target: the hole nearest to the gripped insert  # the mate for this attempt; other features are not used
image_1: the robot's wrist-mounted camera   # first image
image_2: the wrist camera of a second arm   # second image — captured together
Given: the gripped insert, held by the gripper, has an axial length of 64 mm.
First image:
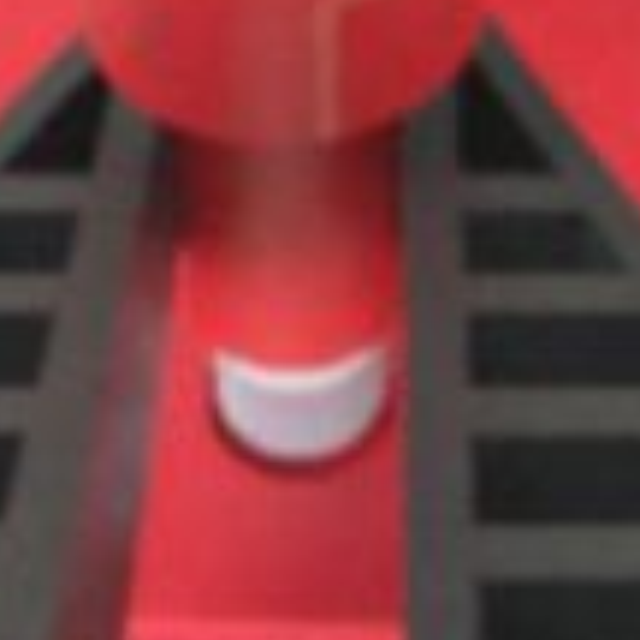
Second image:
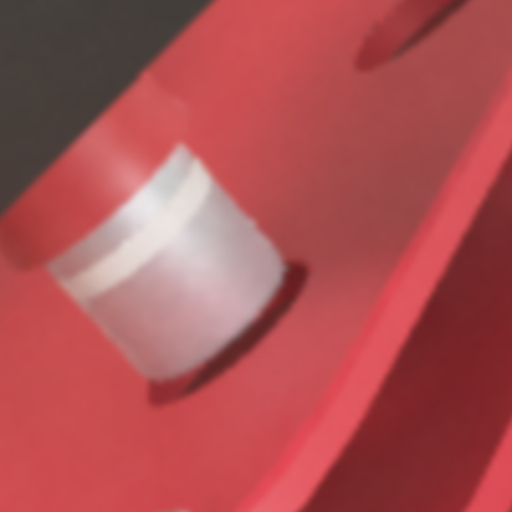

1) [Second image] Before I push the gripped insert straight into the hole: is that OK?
Yes. It's lined up and straight, so slide it straight in.

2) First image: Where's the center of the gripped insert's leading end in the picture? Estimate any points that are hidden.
(301, 385)

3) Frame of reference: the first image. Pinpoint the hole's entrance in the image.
(301, 394)

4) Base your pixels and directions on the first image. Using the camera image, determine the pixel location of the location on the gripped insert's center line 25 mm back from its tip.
(288, 76)

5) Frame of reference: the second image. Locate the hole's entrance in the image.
(226, 332)

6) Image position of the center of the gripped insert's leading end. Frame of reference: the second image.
(215, 320)

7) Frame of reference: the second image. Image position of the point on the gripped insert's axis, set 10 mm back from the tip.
(91, 181)

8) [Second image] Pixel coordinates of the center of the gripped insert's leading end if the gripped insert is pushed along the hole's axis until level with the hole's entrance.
(226, 332)

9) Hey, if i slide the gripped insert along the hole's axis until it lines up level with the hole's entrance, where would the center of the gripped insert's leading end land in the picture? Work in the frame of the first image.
(301, 394)
